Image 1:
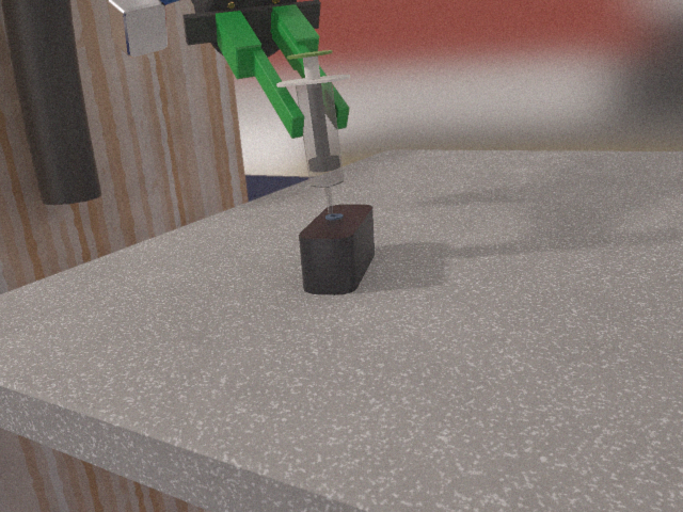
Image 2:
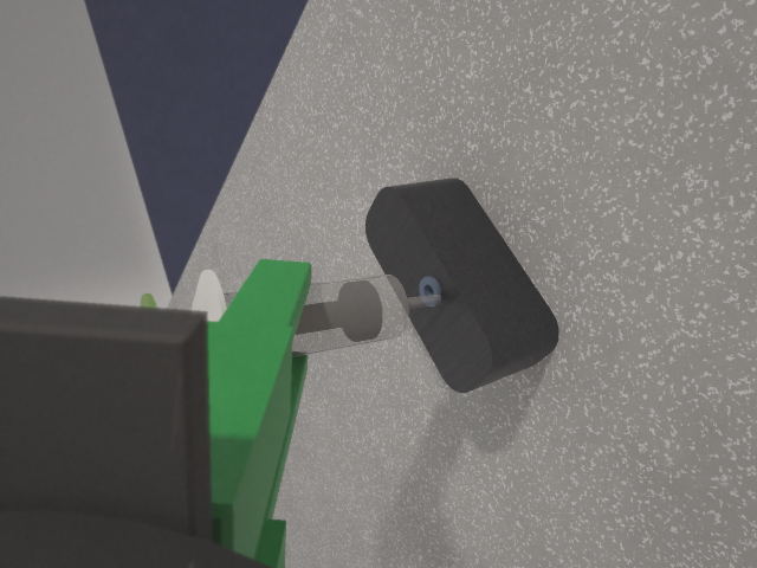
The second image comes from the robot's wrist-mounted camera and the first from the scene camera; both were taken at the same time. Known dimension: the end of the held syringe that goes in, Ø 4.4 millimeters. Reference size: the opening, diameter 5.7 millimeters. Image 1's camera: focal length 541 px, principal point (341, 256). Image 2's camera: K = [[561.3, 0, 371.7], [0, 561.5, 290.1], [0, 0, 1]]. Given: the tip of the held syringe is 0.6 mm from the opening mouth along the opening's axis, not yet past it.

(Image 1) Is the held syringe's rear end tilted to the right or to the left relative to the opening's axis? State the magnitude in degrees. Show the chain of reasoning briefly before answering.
Leading end at (330, 212)
50 mm back along its center line: (321, 138)
If it were straight, that would be at (325, 137)
The difference has a component of 4.7 px to the left
At about 1.56 px/mm, that's 4.7 / 1.56 = 3.0 mm
Its rear end leans asin(3.0 / 50) = 3° that way, so its leading end points to the right
Final answer: 3° left
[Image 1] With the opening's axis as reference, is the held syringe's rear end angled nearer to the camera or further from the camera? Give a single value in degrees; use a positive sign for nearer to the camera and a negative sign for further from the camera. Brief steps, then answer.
If it were straight, the held syringe would be seen about 76° from end-on
It's seen about 72° from end-on
Its rear end leans 76 - 72 = 4° nearer to the camera, so its leading end points further from the camera
Final answer: 4
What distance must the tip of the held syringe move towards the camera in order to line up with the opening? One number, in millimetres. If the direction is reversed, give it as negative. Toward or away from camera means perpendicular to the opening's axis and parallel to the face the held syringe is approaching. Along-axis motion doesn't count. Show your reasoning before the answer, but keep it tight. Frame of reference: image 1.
Image 1: leading end at (330, 212), opening at (334, 215)
Image 2: leading end at (438, 299), opening at (428, 291)
Let g be the gap along the axis, d the offset away from image 1's camera, and s the offset to the right in image 1
s ≈ -2.1 mm
In image 1 it looks 2.1 mm out along the axis: 0.97 g + 0.25 d = 2.1
In image 2 it looks 3.5 mm across the axis (down is positive): 0.77 d + 0.63 s = 3.5
Solving: g = 0.6 mm, d = 6.3 mm
Final answer: 6.3
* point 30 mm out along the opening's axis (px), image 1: (331, 170)
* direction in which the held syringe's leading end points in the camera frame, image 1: [0.12, 0.91, 0.39]
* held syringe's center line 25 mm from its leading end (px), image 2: (381, 307)
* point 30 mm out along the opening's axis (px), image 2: (362, 309)
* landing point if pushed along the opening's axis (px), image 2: (439, 298)
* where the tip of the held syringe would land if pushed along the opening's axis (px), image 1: (331, 213)
